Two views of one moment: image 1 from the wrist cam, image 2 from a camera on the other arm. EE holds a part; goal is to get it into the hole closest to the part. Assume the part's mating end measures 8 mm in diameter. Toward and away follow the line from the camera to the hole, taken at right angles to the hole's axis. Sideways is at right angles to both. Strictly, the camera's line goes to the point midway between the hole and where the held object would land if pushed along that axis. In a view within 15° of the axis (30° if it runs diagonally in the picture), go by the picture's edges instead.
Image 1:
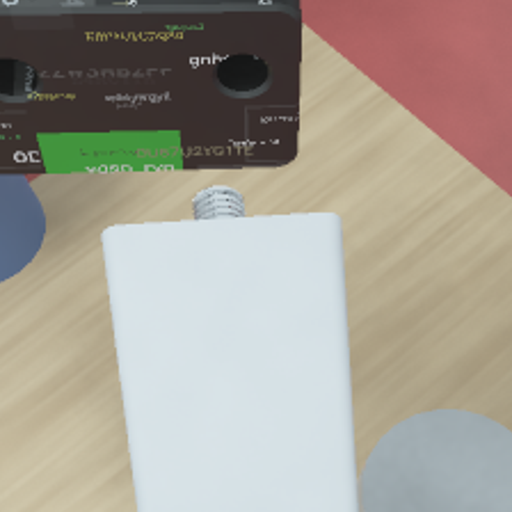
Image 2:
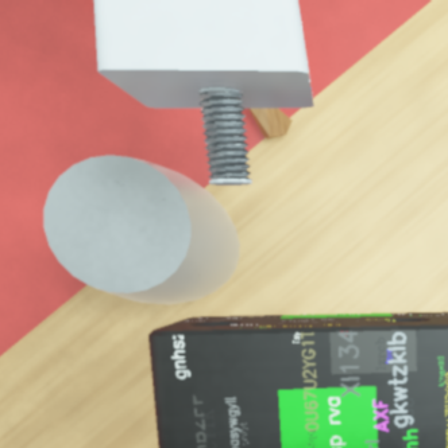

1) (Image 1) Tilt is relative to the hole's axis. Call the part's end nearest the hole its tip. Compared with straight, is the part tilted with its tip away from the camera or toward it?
It's tilted with its tip away from the camera.

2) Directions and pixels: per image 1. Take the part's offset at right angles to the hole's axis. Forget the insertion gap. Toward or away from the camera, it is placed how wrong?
Too much toward the camera

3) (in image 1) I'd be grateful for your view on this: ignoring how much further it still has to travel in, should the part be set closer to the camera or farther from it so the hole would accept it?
farther

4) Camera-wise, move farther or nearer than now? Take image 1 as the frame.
Farther

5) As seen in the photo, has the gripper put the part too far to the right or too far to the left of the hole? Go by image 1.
It has put it too far to the left.

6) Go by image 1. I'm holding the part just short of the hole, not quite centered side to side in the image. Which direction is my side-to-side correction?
Rightward.

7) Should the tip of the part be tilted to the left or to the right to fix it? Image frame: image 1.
The tip should be tilted to the right.

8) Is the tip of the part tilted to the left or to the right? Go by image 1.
The tip is tilted to the left.
